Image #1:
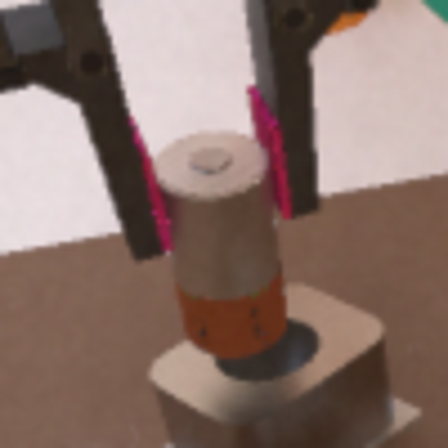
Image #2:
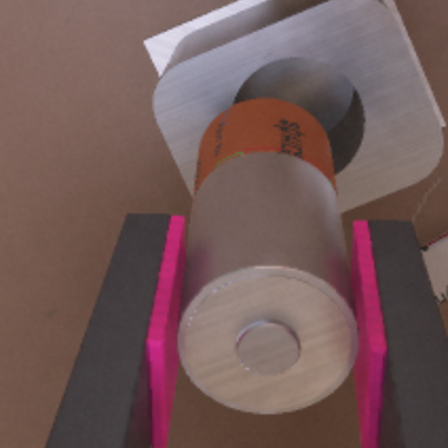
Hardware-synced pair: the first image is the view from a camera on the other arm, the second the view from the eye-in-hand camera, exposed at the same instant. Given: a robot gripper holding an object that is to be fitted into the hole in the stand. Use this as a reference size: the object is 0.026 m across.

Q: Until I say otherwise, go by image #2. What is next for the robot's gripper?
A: Tilt the object's back end 10° toward the viewer, pivoting on its tip. Move the object 6.7 mm to the right and 2.6 mm toward the viewer. Then push it straight in.
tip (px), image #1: [236, 322]
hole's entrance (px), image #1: [267, 348]
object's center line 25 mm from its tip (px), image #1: [224, 247]
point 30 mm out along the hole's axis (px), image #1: [246, 253]
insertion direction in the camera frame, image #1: [0.06, 0.82, 0.57]
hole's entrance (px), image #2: [297, 122]
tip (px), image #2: [264, 156]
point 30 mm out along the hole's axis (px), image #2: [301, 178]
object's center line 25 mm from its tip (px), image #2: [266, 235]
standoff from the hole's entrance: 12.7 mm
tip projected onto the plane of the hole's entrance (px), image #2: [265, 134]
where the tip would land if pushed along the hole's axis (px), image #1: [245, 362]
